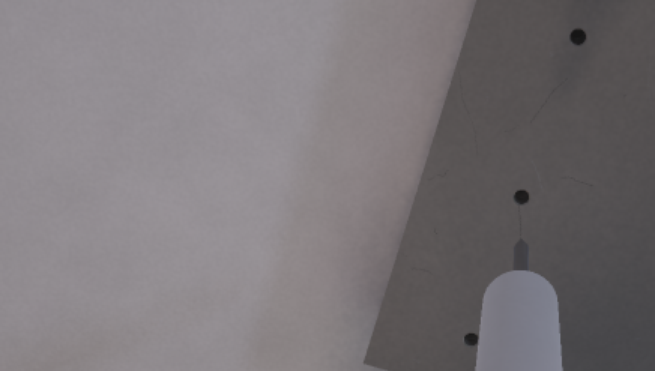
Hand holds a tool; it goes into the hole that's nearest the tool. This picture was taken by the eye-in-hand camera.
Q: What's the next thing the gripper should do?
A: It's lined up and straight, so slide it straight in.
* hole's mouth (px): (521,197)
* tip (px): (521,239)
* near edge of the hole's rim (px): (521,190)
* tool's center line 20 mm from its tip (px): (520,313)
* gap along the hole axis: 15 mm
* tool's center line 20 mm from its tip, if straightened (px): (520,313)
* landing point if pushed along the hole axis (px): (522,198)
